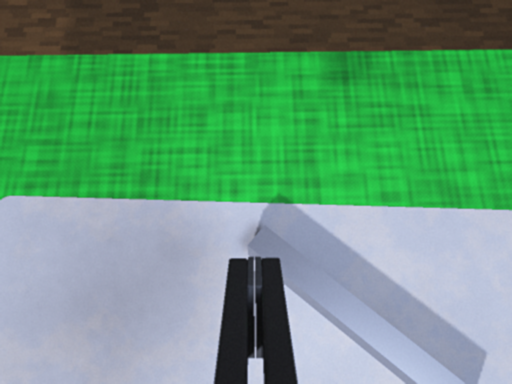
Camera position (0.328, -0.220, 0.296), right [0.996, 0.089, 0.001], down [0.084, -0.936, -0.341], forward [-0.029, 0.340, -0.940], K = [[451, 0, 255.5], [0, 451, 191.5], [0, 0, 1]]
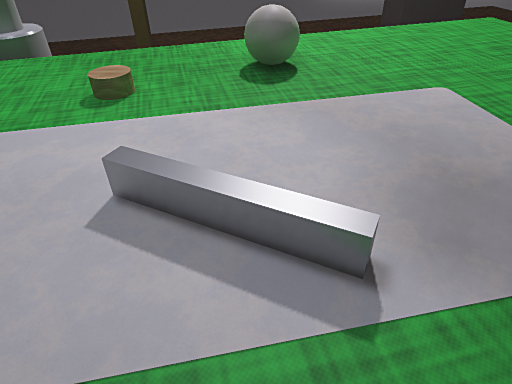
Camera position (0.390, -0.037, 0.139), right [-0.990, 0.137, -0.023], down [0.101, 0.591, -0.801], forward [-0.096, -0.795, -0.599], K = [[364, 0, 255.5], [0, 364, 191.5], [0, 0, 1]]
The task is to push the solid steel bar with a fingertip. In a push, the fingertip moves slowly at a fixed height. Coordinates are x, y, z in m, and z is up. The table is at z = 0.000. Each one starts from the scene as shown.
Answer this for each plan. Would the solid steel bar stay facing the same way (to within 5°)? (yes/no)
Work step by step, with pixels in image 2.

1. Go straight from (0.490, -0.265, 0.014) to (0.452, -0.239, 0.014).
Center of mass: (225, 203)
Path: (69, 156) to (120, 171)
The line of the push goes through the center of mass.
That leaves almost no lever to turn it.
Answer: yes

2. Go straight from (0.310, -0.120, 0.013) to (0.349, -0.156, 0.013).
Center of mass: (225, 203)
Path: (430, 298) to (312, 246)
Looking along the push, its line passes 0.003 m left of the center of mass.
That leaves almost no lever to turn it.
Answer: yes

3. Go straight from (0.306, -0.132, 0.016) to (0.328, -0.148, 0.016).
Center of mass: (225, 203)
Path: (425, 270) to (362, 250)
Looking along the push, its line passes 0.003 m left of the center of mass.
That leaves almost no lever to turn it.
Answer: yes
